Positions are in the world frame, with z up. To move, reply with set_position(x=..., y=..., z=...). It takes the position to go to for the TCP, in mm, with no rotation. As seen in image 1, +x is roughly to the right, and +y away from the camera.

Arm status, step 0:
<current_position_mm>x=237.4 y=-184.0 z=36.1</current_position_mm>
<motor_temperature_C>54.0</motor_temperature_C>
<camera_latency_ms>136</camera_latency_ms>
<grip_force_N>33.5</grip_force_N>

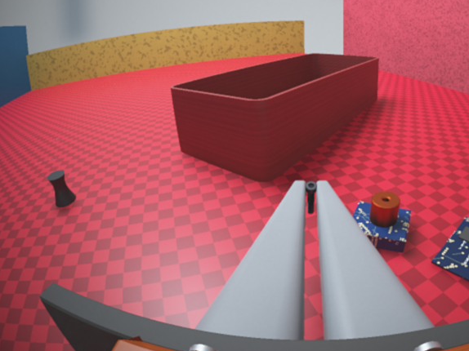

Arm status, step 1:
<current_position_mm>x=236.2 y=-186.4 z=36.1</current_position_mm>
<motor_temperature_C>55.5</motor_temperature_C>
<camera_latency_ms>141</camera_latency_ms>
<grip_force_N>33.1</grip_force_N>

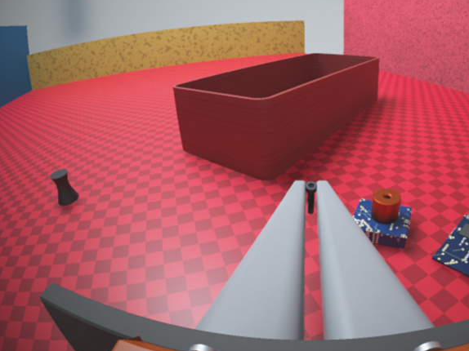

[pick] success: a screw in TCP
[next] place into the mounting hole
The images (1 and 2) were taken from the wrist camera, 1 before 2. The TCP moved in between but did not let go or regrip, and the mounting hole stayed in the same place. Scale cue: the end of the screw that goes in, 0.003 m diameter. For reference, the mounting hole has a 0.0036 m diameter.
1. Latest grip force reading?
33.1 N
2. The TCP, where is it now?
x=236.2 y=-186.4 z=36.1
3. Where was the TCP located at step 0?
x=237.4 y=-184.0 z=36.1
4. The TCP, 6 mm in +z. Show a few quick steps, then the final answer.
Now at x=236.2 y=-186.4 z=36.1
Move by x=0.0 y=0.0 z=6.0
x: 236.2 + 0.0 = 236.2
y: -186.4 + 0.0 = -186.4
z: 36.1 + 6.0 = 42.1
Answer: set_position(x=236.2, y=-186.4, z=42.1)
